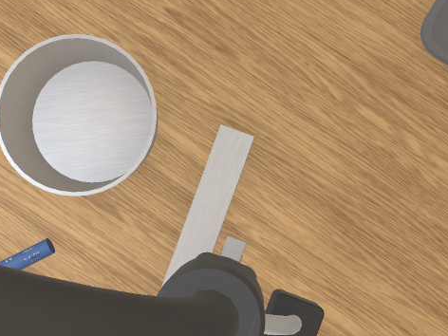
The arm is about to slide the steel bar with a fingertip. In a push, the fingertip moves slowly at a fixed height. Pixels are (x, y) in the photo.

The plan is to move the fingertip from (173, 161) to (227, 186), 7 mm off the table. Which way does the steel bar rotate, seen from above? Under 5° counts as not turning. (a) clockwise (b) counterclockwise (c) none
a
